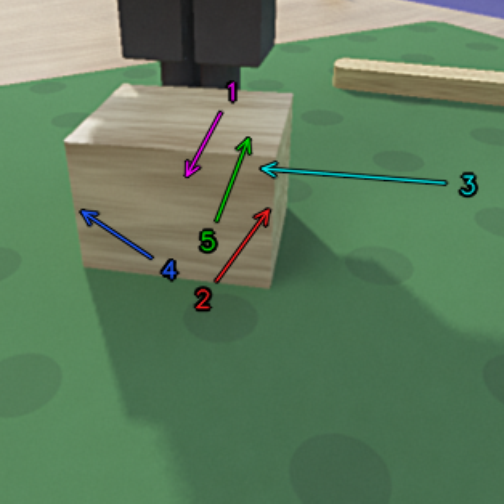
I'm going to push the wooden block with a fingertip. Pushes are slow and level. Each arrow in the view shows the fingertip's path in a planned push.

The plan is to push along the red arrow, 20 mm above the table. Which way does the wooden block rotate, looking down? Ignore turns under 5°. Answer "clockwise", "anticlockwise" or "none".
anticlockwise
